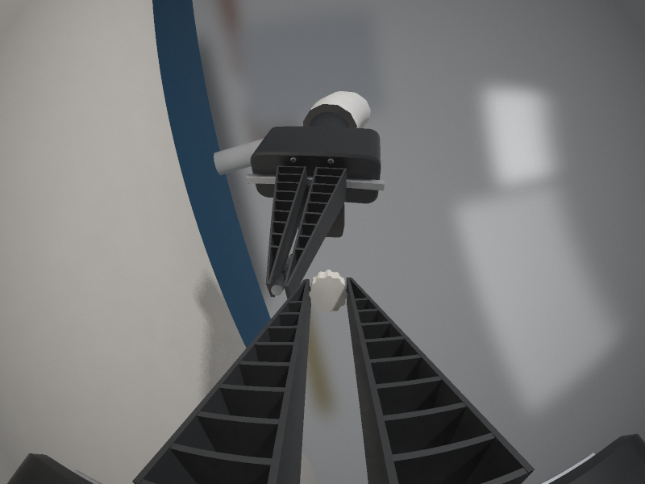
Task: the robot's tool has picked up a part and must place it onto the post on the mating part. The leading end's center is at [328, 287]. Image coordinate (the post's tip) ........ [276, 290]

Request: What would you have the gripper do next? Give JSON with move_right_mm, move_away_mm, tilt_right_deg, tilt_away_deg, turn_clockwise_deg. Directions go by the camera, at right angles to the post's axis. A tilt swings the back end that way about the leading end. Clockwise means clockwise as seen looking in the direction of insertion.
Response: {"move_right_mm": -27.5, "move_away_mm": 12.2, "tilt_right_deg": 0, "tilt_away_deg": 0, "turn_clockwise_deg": 0}
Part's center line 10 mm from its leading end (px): [328, 292]
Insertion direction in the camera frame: [0.01, -0.12, 0.99]
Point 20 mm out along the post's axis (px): [269, 301]
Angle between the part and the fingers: 9°
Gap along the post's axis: 5 mm
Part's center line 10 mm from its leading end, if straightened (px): [328, 292]
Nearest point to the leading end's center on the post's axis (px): [275, 292]
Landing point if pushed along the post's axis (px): [328, 284]
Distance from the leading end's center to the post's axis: 30 mm
